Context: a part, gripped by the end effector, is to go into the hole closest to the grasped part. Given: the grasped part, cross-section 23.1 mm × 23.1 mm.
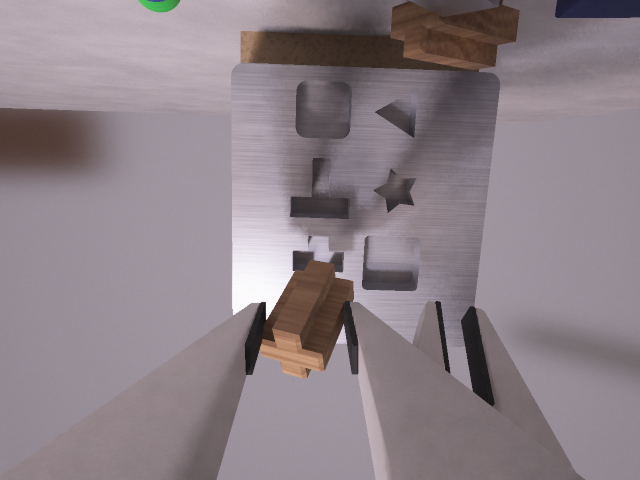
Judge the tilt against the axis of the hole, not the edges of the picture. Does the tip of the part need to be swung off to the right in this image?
No.
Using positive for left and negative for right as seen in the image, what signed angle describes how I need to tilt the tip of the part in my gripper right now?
21°
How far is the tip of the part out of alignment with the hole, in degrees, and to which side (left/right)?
21 degrees, right
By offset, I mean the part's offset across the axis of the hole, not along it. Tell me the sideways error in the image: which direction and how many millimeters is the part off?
Right, 2.9 mm
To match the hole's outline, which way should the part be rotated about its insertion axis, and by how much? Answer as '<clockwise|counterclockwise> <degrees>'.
clockwise 2
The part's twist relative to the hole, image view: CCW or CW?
CCW
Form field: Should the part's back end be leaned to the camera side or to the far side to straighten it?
The back end should be leaned 28° to the camera side.
